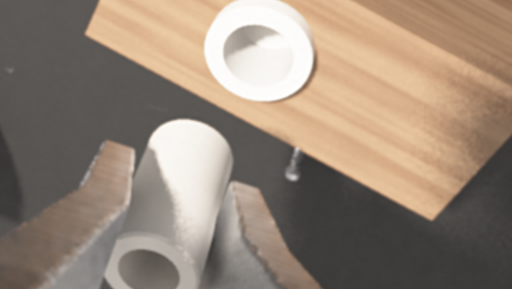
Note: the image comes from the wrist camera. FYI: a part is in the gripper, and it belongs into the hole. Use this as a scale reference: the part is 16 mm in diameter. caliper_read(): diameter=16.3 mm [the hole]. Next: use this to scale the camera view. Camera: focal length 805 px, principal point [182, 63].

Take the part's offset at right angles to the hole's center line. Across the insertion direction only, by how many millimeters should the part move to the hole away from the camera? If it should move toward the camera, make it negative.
-2 mm

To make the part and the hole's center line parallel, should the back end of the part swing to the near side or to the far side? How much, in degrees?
Far side, 1°

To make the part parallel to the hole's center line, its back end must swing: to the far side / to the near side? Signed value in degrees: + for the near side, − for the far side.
-1

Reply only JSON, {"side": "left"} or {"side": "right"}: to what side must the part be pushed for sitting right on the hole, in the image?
{"side": "right"}

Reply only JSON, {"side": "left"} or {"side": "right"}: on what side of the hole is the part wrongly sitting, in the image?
{"side": "left"}
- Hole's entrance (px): [257, 55]
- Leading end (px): [190, 155]
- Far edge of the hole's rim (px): [245, 83]
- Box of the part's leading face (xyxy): [148, 120, 232, 189]
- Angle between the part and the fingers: 22°
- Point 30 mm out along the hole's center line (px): [227, 133]
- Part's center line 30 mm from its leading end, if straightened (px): [140, 271]
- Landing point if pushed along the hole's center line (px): [233, 55]
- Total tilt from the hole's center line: 3°
